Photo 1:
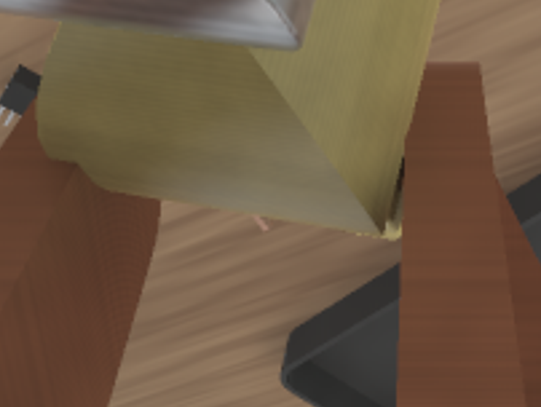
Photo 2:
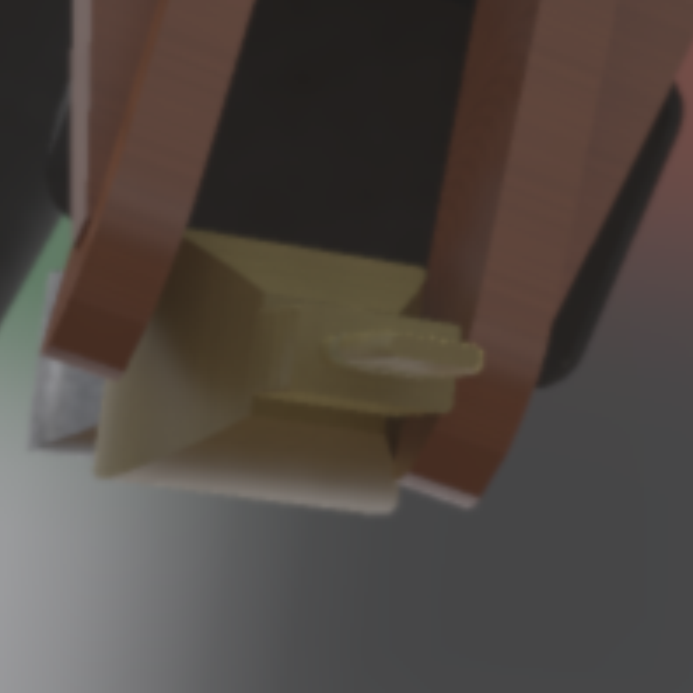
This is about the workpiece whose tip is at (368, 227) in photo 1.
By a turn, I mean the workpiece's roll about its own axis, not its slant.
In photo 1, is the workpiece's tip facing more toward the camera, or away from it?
Away
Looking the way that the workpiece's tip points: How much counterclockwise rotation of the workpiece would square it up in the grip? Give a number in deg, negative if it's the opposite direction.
13
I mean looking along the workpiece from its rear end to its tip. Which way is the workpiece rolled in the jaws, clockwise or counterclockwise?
Clockwise
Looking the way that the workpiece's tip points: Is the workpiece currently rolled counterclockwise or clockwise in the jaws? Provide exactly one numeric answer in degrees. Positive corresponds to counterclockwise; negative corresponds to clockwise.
-13
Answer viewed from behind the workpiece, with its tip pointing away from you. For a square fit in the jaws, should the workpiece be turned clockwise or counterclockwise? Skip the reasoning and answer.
Counterclockwise
